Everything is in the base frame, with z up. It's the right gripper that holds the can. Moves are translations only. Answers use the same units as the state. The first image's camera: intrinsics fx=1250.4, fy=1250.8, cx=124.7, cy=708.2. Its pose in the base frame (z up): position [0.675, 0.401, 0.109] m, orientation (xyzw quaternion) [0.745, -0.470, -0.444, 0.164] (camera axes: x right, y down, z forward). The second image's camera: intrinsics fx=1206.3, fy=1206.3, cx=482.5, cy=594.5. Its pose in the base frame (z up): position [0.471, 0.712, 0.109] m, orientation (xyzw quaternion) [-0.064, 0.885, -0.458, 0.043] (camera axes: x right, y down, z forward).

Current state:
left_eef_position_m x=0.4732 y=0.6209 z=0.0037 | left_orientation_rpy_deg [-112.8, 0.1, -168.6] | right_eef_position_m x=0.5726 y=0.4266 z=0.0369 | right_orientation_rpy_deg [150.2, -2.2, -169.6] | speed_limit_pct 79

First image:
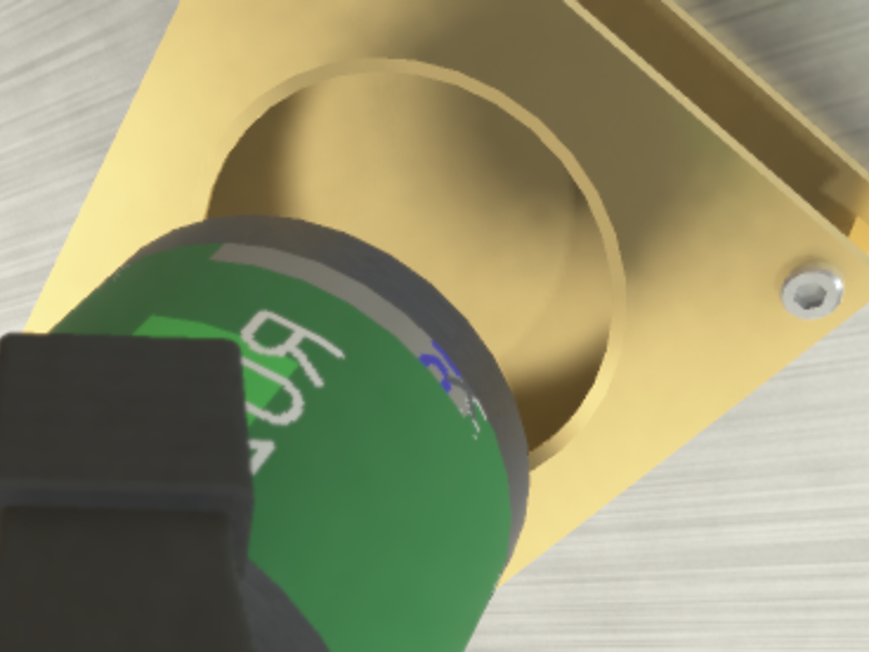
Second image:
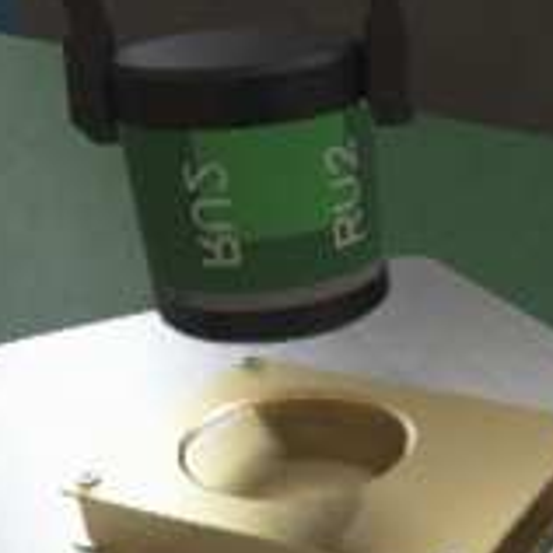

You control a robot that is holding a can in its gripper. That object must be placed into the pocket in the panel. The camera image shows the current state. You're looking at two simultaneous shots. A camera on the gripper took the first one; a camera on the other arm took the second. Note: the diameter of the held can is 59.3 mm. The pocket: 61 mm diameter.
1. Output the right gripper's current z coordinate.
0.0369 m
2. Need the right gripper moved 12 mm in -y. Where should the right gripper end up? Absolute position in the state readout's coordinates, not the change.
x=0.5726 y=0.4146 z=0.0369
